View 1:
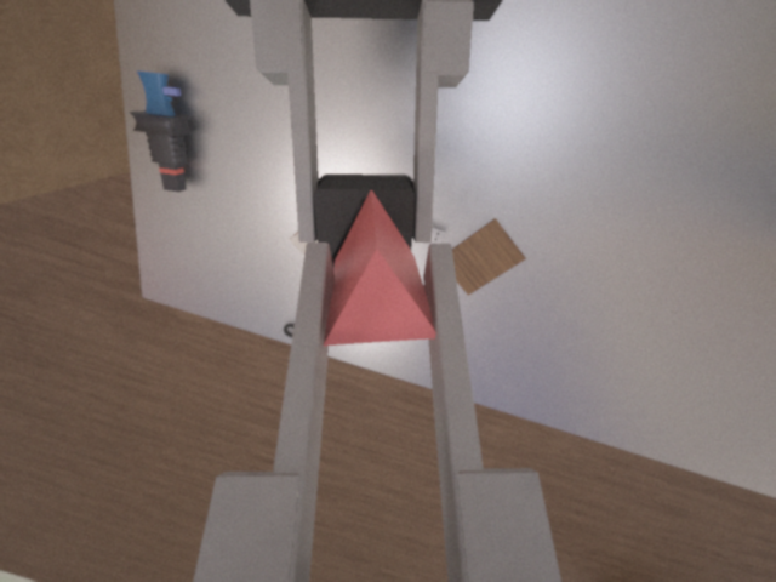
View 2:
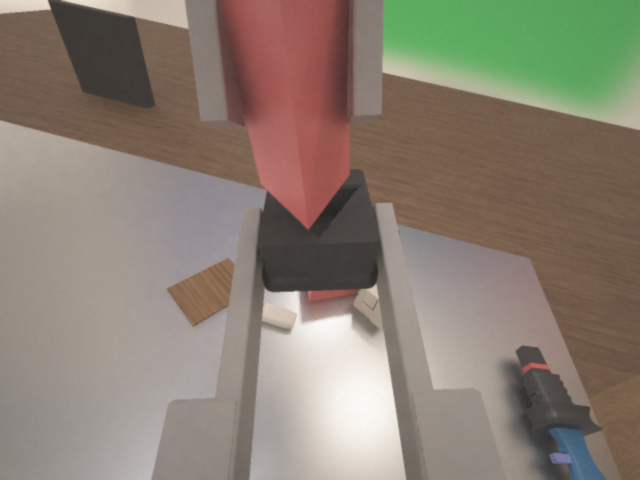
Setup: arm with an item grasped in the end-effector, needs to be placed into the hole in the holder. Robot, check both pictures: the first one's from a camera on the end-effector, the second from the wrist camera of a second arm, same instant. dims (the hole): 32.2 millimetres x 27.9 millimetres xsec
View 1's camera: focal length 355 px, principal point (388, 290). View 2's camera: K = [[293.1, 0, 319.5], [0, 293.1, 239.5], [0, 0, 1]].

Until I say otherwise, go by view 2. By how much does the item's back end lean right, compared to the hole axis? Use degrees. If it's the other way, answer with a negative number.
-2
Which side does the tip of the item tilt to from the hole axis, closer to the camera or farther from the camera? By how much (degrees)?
Closer, 1°
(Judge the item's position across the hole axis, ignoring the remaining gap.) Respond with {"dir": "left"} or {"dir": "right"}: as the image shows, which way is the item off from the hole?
{"dir": "left"}
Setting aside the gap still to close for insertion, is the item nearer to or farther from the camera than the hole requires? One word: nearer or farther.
nearer
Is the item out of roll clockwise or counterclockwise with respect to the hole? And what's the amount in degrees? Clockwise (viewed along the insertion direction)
Counterclockwise, 3°
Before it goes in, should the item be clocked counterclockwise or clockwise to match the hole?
clockwise
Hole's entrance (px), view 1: (365, 243)
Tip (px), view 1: (373, 237)
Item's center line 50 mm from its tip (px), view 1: (379, 306)
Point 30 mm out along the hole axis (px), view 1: (362, 276)
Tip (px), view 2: (306, 193)
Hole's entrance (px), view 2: (317, 201)
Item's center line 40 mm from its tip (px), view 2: (289, 55)
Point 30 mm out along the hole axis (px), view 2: (314, 119)
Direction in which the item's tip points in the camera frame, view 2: [0.07, 0.73, 0.68]
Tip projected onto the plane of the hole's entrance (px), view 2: (307, 211)
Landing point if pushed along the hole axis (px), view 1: (374, 230)
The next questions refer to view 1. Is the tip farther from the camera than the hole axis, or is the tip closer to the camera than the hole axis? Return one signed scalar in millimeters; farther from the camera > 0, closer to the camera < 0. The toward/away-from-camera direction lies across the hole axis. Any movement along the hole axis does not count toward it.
-6.1
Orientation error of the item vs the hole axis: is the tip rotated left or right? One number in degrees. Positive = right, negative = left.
-3
